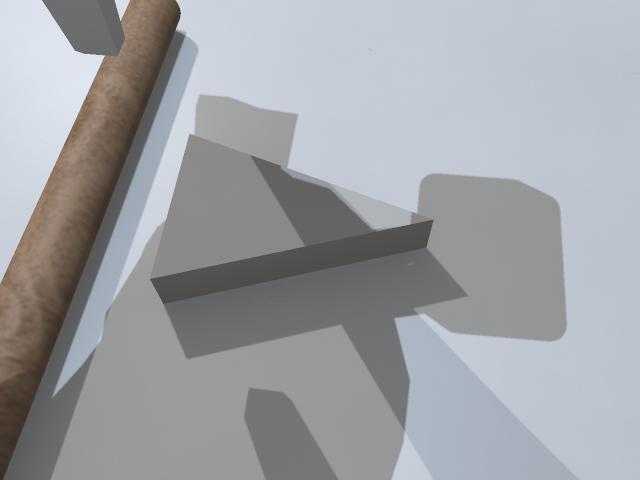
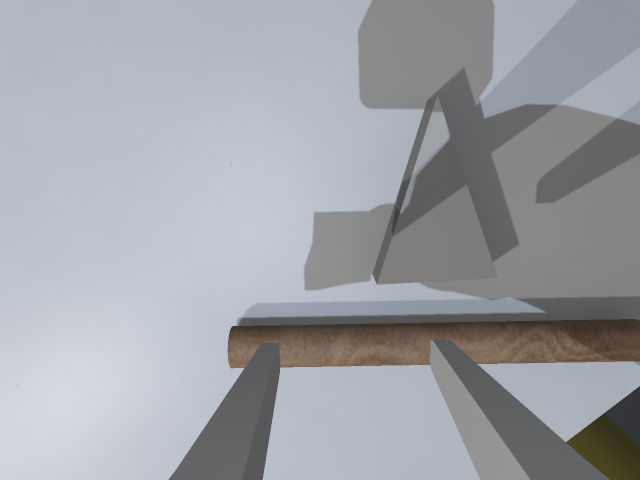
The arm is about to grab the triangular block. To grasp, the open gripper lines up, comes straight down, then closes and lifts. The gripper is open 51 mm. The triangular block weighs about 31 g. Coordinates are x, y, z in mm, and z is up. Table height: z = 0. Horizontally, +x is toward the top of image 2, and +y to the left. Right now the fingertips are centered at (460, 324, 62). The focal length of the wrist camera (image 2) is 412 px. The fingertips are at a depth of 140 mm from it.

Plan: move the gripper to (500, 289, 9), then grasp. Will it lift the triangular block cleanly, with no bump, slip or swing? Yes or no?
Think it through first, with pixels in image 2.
Open fingertips: (368, 217) and (482, 214)
Their height above the table: 9 mm
Way in: clear.
The fingers overlap it by 7 mm from their tips.
Width at the pads: 37 mm
Once gripped, the pads press on it about 20° from head-on.
Weight: about 31 g
Center of mass: (432, 220), 2 mm horizontally from the middle of where it's gripped
The pads can hold that.
Answer: Yes

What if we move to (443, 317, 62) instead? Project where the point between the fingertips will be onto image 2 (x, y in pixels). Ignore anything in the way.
(374, 399)

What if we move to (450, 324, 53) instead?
(352, 368)
